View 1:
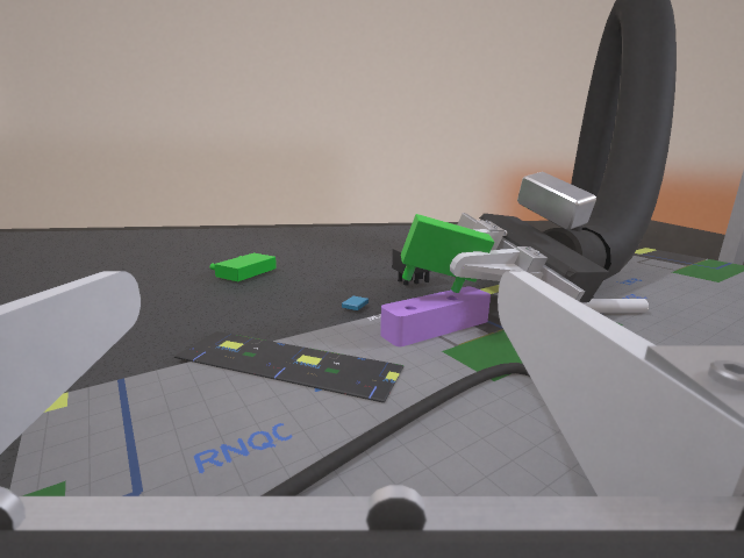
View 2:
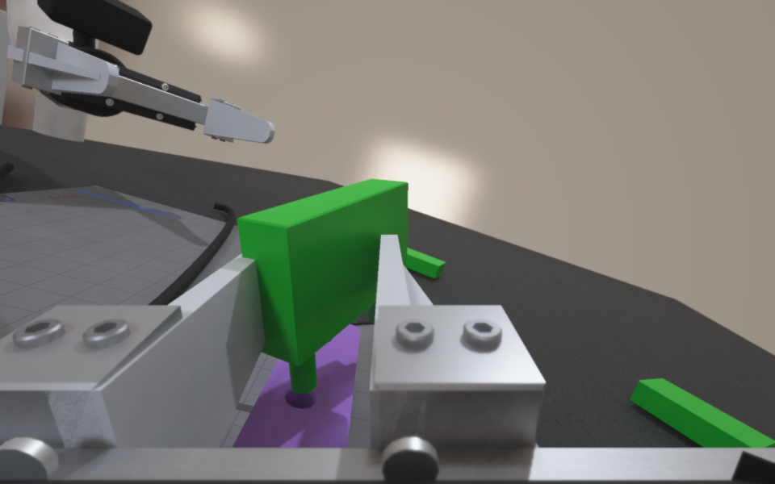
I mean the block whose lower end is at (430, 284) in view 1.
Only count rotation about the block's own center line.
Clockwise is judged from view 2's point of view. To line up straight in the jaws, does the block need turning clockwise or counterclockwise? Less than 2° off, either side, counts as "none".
Counterclockwise
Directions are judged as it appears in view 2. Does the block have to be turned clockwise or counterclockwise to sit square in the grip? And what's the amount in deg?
Counterclockwise, 28°
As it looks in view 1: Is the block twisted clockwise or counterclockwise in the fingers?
Clockwise
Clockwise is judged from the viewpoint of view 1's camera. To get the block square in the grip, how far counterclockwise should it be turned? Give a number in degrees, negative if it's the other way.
28
